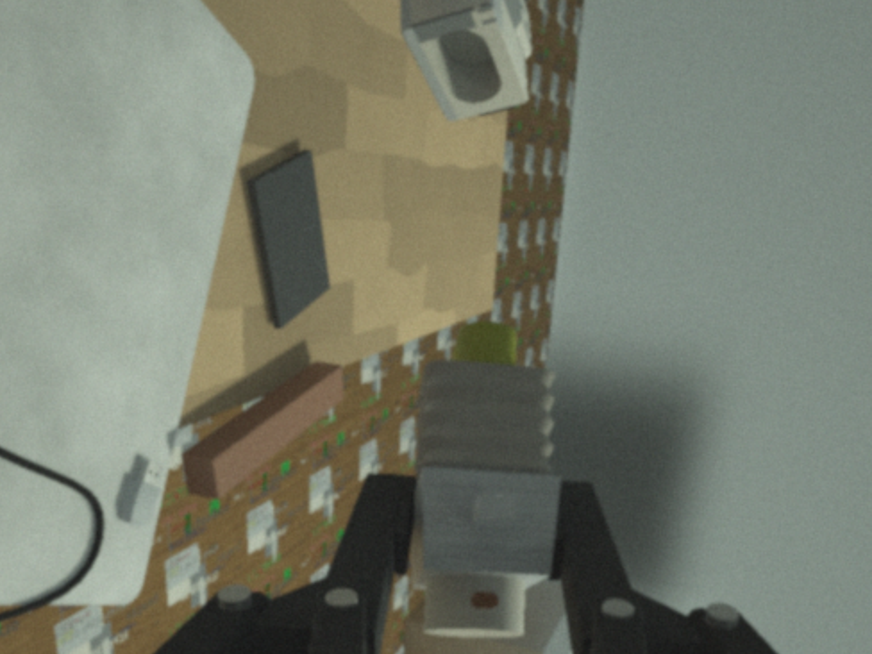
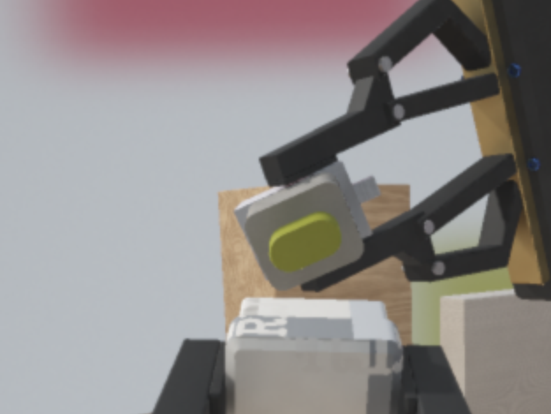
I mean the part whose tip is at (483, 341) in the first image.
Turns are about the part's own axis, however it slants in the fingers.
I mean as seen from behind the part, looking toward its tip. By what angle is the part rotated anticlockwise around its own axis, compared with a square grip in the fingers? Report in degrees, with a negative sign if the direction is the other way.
-6
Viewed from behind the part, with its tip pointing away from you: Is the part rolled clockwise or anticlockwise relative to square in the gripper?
clockwise
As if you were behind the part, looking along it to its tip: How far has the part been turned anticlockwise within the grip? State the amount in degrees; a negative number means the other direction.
-6
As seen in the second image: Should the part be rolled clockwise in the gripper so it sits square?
yes
